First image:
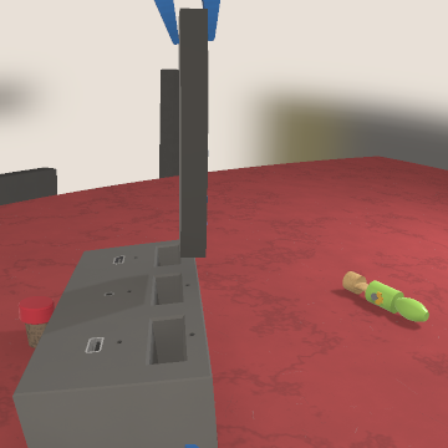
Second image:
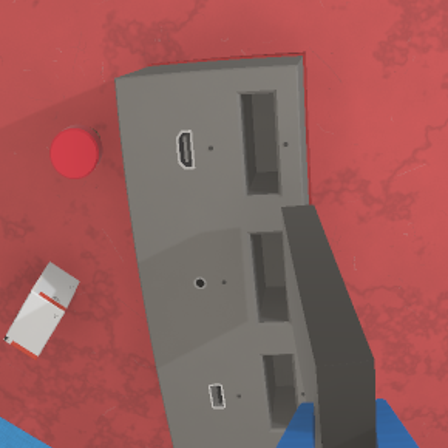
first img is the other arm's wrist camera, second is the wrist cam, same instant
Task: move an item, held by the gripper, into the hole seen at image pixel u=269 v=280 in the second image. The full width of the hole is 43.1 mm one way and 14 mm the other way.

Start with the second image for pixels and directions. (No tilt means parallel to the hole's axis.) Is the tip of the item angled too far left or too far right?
Too far left

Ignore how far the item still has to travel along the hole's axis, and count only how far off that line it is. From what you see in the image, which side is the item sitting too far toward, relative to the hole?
The right

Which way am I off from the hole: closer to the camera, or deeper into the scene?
Closer to the camera.

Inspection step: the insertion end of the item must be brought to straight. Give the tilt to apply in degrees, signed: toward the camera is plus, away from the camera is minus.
2°

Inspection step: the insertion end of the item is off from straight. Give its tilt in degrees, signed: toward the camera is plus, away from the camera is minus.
-2°
